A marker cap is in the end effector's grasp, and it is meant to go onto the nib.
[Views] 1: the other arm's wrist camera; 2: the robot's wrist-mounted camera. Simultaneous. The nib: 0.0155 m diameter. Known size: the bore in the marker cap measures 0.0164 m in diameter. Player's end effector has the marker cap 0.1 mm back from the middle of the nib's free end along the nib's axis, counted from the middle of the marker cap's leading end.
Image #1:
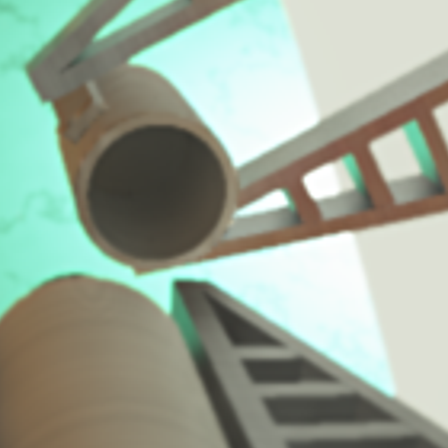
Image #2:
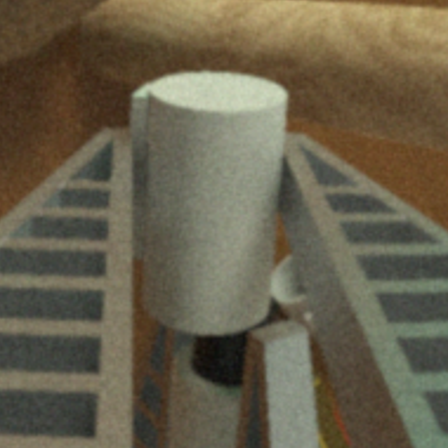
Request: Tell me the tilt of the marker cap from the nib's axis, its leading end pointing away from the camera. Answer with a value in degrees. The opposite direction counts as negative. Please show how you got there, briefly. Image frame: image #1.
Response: Leading end at [157, 193]
30 mm back along its center line: [127, 136]
If it were straight, that would be at [127, 136]
The difference has a component of 0.0 px further from the camera
At about 7.09 px/mm, that's 0.0 / 7.09 = 0.0 mm
Its rear end leans asin(0.0 / 30) = 0° that way
So: 0
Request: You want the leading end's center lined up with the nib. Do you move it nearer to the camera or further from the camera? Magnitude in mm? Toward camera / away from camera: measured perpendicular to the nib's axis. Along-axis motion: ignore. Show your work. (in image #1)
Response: Image #1: leading end at [157, 193], nib at [69, 306]
Image #2: leading end at [206, 304], nib at [242, 261]
Let g be the gap along the axis, d the offset away from image #1's camera, and s the offset to the right in image #1
s ≈ 14.0 mm
In image #1 it looks 10.6 mm out along the axis: 0.35 g - 0.93 d + 0.12 s = 10.6
In image #2 it looks -6.9 mm out along the axis: 0.9 g + 0.13 d - 0.42 s = -6.9
Solving: g = 0.2 mm, d = -9.5 mm
So: Further, 9.5 mm
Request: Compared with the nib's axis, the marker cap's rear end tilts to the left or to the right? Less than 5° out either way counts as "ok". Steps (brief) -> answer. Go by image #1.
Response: Leading end at [157, 193]
30 mm back along its center line: [127, 136]
If it were straight, that would be at [127, 136]
The difference has a component of 0.0 px to the right
At about 7.29 px/mm, that's 0.0 / 7.29 = 0.0 mm
Its rear end leans asin(0.0 / 30) = 0° that way
So: ok
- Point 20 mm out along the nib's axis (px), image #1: [58, 254]
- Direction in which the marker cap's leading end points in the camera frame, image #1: [0.00, 0.26, -0.97]
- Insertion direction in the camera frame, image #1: [0.00, 0.26, -0.97]
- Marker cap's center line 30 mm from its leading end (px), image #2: [216, 119]
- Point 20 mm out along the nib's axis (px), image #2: [250, 150]
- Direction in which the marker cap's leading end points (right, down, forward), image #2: [-0.03, 0.96, 0.29]
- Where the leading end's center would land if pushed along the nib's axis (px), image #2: [205, 304]
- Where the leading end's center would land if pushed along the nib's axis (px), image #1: [157, 194]
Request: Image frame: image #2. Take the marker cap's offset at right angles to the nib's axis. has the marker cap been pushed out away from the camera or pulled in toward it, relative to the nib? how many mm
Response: pulled in toward the camera, 16.0 mm
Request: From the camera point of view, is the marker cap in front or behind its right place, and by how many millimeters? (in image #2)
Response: In front, 16.0 mm
